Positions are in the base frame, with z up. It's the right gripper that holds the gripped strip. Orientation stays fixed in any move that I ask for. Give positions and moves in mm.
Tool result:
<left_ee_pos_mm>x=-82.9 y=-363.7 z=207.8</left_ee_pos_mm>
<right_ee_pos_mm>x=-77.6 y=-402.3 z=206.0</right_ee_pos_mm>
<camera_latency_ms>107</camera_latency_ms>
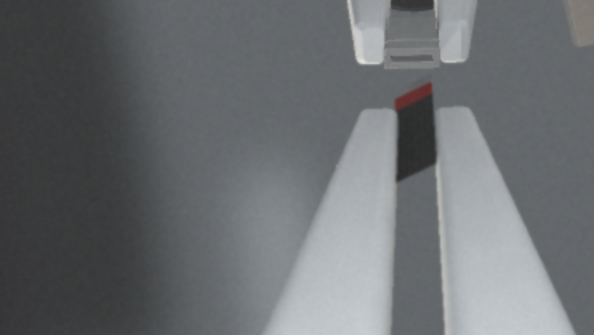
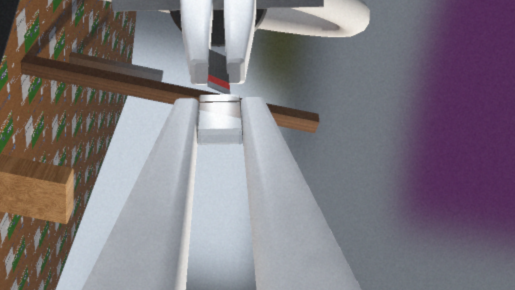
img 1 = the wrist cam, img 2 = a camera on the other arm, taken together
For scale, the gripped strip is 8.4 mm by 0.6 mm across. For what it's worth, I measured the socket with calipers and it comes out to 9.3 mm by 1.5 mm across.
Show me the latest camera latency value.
107 ms
